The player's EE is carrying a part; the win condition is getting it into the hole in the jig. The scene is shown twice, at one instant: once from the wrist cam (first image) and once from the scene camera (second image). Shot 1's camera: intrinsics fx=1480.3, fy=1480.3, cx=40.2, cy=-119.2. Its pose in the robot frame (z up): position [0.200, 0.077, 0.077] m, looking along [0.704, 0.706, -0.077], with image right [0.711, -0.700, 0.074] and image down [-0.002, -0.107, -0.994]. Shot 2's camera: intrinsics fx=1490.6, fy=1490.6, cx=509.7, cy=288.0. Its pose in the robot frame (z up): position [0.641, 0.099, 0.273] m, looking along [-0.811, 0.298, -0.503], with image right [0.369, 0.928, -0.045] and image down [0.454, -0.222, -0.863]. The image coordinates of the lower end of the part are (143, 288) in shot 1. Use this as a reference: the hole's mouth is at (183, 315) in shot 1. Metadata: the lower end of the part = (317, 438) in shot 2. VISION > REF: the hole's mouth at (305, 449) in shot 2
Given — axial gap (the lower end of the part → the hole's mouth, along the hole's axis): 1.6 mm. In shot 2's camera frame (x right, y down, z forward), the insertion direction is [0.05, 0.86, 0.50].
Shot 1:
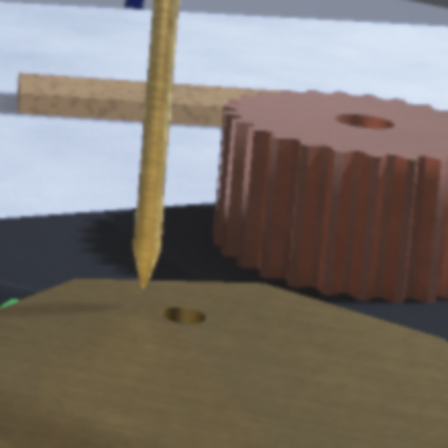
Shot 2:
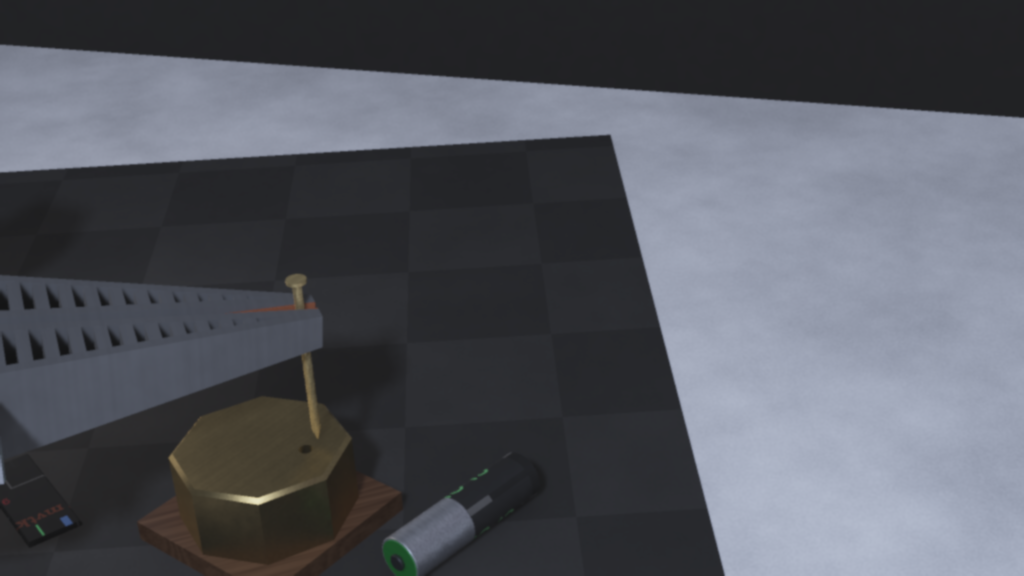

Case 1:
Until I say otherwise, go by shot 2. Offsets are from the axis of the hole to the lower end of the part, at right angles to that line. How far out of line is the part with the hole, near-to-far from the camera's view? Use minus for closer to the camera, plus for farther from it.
+2.0 mm

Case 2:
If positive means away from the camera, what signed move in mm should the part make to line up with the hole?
-2.0 mm

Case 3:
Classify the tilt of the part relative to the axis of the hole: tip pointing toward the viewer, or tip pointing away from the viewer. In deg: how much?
0 deg

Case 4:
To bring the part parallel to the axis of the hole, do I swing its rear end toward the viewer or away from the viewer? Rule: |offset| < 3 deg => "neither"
neither

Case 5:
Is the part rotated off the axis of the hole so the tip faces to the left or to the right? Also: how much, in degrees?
0 deg

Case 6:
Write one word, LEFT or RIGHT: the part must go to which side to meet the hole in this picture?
LEFT
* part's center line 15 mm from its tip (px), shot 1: (156, 129)
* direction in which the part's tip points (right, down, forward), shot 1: [-0.07, 0.99, 0.08]
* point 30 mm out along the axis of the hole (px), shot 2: (293, 358)
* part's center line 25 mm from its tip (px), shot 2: (307, 363)
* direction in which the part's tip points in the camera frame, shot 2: [0.05, 0.86, 0.50]
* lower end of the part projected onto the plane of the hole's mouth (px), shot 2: (318, 443)
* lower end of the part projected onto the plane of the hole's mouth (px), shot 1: (142, 305)

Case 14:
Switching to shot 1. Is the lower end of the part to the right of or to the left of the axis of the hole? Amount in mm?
3.9 mm left
